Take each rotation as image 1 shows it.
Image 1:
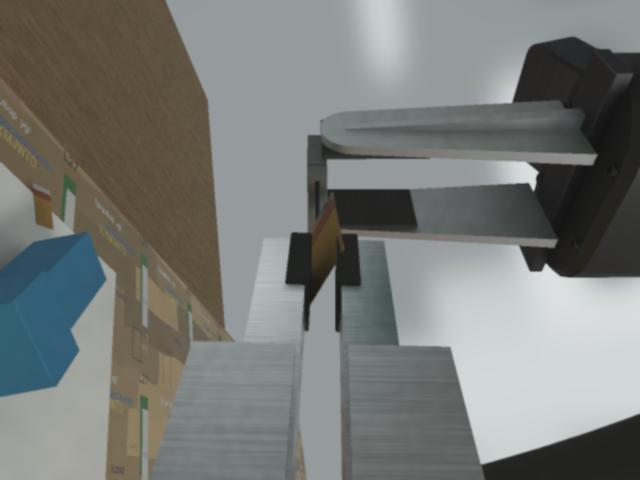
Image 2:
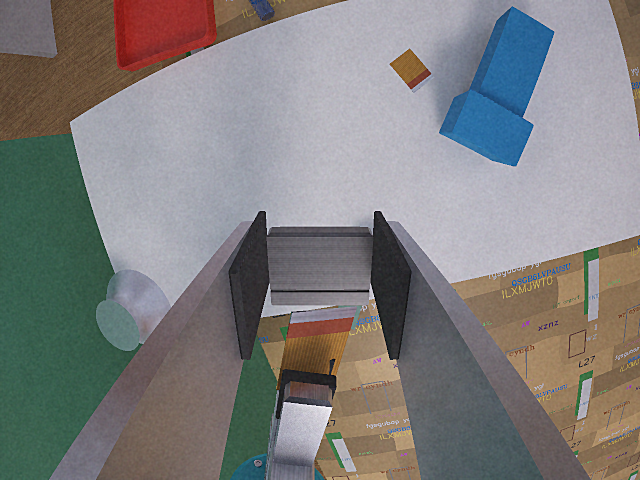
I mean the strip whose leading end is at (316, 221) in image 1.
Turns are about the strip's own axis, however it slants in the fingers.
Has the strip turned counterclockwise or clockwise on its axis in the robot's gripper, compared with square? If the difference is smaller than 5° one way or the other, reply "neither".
clockwise
